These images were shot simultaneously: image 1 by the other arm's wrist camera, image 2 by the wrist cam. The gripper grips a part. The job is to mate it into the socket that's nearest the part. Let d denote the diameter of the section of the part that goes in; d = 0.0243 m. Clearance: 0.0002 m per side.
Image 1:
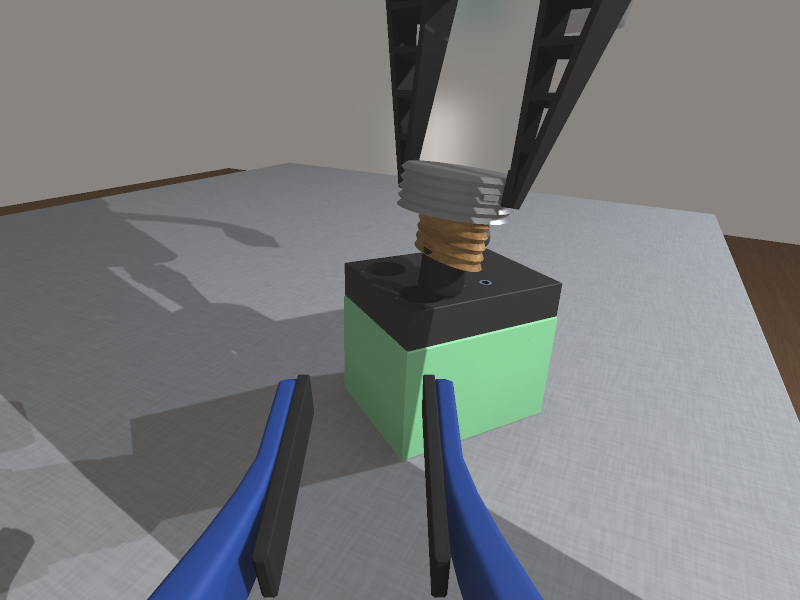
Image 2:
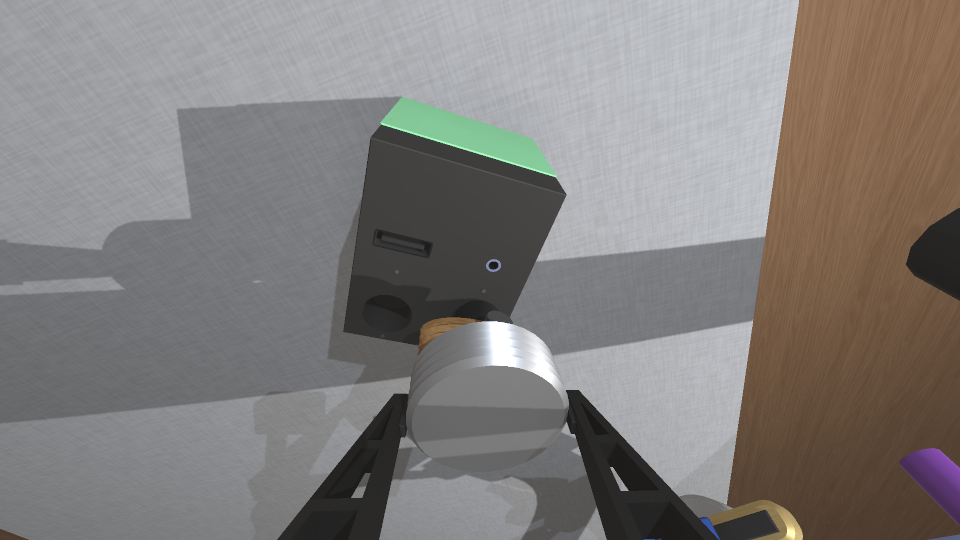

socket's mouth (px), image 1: (421, 293)
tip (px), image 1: (440, 288)
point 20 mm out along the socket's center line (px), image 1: (424, 257)
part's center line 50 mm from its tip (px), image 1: (456, 193)
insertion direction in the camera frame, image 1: [-0.04, 0.92, 0.40]
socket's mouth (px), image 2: (468, 330)
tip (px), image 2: (477, 319)
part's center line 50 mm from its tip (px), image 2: (486, 397)
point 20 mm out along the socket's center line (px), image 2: (468, 359)
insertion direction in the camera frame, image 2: [-0.05, -0.55, 0.83]
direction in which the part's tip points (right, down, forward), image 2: [-0.08, -0.46, 0.89]
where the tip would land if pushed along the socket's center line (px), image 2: (477, 316)
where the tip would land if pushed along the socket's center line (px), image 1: (439, 292)
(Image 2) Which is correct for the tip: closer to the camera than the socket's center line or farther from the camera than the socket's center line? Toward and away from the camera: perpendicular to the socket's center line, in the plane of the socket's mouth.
closer
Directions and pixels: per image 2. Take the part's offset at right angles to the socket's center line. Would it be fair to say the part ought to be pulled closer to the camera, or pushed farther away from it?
pushed
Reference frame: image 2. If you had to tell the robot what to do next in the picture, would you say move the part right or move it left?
I'd say move it left.
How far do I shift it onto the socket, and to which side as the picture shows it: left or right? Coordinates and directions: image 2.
5 mm to the left
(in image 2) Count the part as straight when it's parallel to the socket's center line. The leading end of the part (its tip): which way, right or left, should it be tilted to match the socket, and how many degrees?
Right, 1.9°
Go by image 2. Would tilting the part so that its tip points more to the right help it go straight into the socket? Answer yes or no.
yes
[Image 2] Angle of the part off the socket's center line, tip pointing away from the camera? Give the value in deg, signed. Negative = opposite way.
6.3
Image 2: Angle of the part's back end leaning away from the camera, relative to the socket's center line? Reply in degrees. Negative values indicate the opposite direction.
-6.3
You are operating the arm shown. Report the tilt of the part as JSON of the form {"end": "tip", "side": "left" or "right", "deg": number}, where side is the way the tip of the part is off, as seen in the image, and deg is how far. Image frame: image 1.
{"end": "tip", "side": "left", "deg": 5.4}
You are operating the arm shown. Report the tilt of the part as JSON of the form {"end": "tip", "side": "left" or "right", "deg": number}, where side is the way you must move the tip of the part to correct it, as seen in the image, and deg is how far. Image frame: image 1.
{"end": "tip", "side": "right", "deg": 5.4}
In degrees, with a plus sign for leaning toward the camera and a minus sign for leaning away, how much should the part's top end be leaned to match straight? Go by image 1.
+3.7°
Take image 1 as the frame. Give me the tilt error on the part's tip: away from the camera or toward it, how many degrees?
Toward the camera, 3.7°
